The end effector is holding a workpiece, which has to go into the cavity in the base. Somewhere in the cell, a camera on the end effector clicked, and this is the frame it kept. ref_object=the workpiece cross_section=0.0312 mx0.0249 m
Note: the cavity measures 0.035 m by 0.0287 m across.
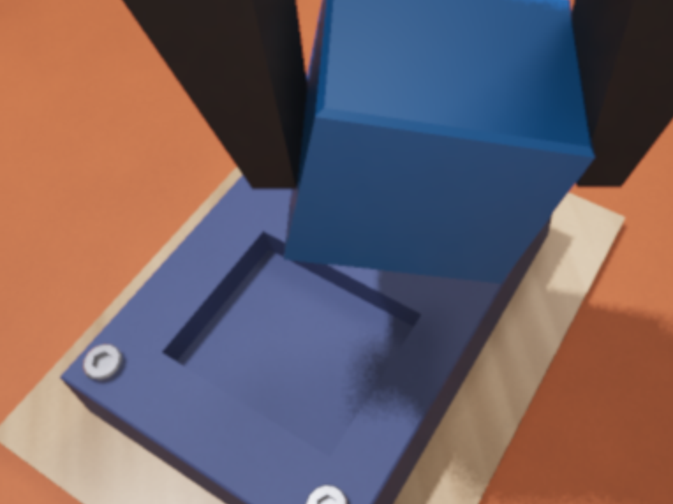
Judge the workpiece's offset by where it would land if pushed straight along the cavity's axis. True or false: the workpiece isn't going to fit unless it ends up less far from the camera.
True
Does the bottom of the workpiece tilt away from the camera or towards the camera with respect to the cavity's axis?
away
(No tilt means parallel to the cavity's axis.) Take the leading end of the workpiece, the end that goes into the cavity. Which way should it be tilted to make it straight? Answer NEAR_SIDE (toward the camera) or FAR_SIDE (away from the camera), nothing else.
NEAR_SIDE
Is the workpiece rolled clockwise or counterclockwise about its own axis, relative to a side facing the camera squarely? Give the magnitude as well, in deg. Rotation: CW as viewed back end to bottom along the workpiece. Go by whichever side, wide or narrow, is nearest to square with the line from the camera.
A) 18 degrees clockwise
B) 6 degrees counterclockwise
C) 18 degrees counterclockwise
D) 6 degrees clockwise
C
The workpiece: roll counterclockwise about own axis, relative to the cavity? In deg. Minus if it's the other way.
31
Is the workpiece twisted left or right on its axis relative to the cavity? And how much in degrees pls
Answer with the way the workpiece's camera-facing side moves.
right, 31 degrees
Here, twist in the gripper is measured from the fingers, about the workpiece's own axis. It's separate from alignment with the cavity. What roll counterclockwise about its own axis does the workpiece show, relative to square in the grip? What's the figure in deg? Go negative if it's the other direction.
0
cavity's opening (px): (293, 333)
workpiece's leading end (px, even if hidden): (395, 199)
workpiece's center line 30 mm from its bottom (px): (448, 70)
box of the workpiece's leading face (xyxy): [289, 123, 493, 280]
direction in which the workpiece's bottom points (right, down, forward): [-0.23, 0.55, 0.80]
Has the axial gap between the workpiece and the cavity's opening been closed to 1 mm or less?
no
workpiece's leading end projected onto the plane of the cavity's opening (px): (400, 295)
